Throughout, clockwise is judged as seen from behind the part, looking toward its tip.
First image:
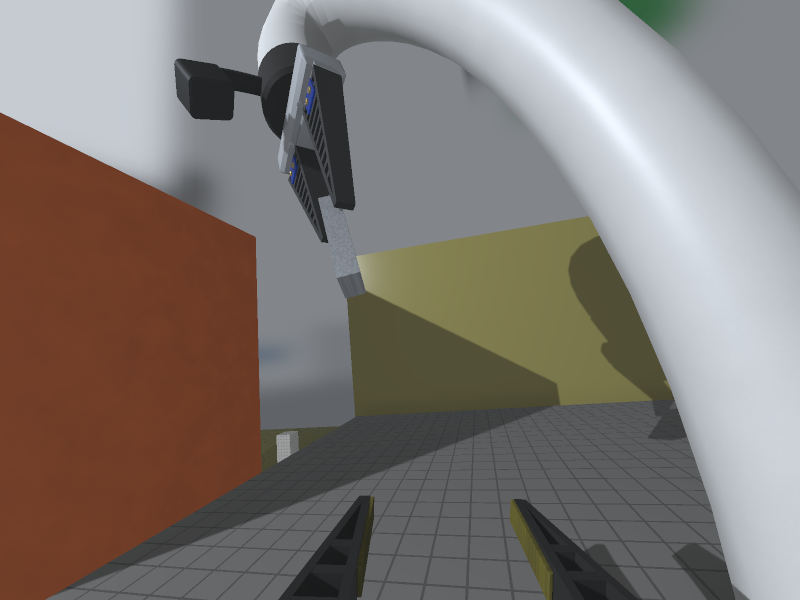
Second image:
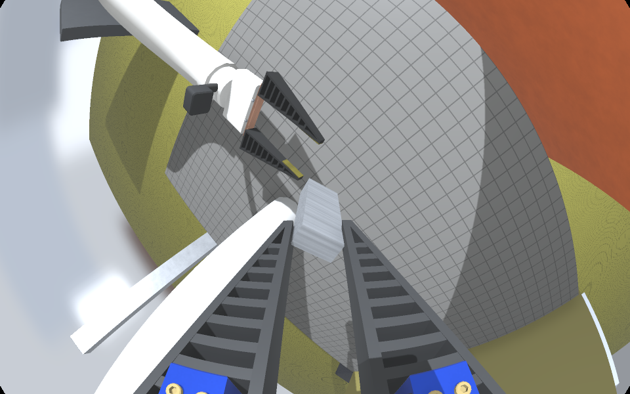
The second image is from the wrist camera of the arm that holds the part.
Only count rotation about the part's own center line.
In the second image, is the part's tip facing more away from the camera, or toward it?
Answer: away
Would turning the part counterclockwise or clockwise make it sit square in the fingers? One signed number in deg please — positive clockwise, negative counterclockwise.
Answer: -30
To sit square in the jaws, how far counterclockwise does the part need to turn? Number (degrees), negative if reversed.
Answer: 30
